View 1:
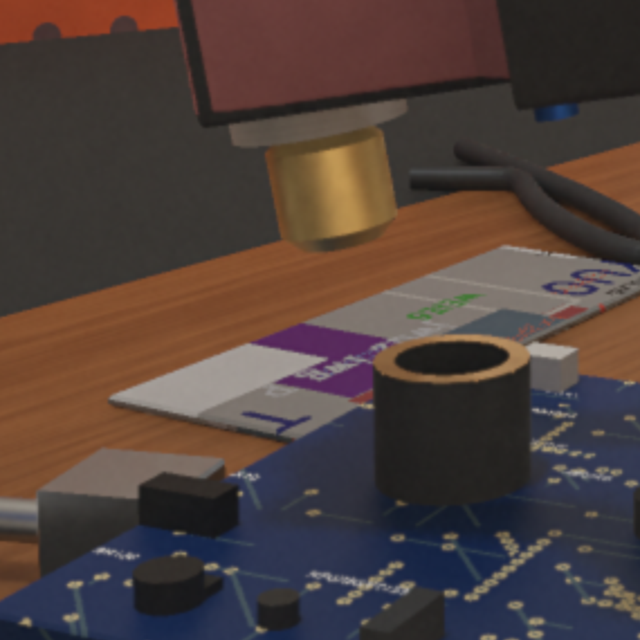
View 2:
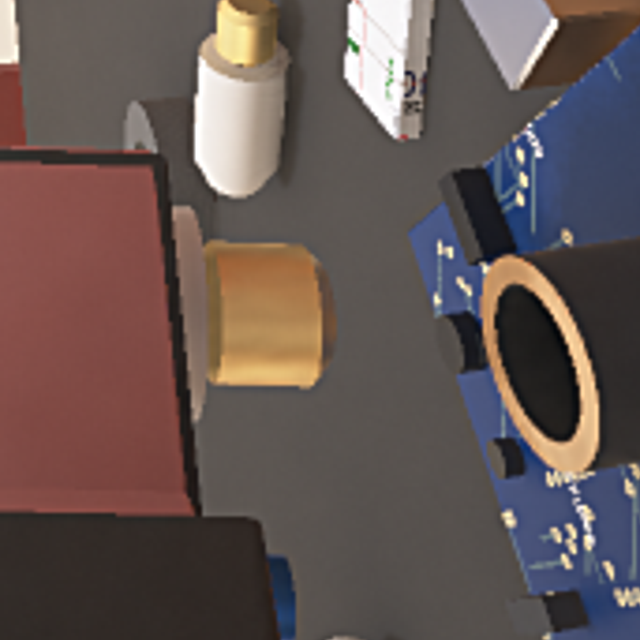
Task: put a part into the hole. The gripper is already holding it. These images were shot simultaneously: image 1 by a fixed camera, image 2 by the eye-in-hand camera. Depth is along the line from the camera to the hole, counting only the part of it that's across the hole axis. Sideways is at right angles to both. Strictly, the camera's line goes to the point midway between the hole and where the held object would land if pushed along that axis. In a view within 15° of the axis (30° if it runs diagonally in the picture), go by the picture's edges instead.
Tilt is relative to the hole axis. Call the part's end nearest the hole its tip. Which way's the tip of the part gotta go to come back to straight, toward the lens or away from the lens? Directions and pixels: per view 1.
Away
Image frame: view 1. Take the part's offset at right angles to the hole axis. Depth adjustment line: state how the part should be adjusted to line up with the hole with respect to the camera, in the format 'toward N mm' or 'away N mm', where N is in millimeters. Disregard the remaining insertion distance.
away 3.6 mm
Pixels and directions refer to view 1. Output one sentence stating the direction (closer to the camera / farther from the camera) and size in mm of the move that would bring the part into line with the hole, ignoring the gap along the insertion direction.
Move it 3.6 mm farther from the camera.
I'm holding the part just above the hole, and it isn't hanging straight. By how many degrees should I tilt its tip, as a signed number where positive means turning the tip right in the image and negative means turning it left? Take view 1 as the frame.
-9°
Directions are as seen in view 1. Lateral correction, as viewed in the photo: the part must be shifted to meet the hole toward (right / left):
Right
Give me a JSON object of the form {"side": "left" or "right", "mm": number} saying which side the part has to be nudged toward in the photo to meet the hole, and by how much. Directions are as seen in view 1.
{"side": "right", "mm": 12.6}
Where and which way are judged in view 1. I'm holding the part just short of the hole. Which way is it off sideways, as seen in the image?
Left.
